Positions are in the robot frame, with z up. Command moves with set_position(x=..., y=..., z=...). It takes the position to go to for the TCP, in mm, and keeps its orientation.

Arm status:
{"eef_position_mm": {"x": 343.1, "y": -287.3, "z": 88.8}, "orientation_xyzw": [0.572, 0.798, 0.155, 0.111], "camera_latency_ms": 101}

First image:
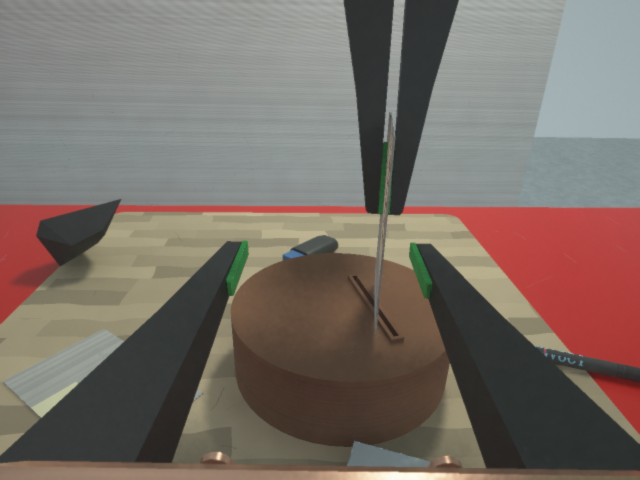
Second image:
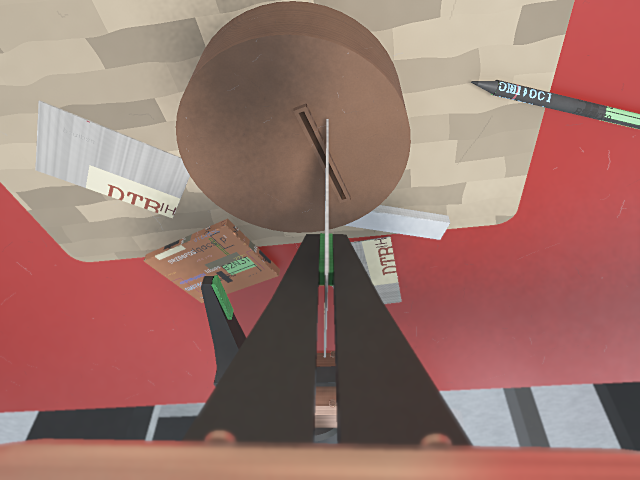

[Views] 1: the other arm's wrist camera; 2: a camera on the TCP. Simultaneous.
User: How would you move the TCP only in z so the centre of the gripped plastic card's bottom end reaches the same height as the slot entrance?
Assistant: set_position(x=343.1, y=-287.3, z=85.7)

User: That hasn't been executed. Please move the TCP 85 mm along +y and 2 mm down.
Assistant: set_position(x=343.1, y=-202.3, z=86.8)
